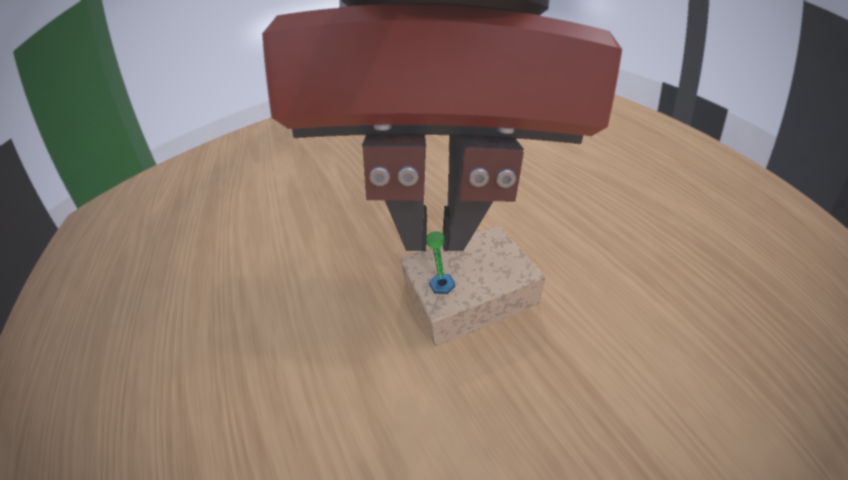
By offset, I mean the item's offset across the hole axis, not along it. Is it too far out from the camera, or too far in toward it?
Too far out from the camera, 3.0 mm.
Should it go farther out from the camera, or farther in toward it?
Farther in toward the camera, 3.0 mm.
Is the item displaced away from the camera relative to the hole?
Yes
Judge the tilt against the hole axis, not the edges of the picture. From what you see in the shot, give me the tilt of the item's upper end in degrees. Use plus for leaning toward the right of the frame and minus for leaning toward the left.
-3.1°
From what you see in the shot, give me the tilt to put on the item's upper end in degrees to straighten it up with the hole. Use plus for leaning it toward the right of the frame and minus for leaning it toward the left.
3.1°
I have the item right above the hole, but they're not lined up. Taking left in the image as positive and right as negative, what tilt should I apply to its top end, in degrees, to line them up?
-3.1°
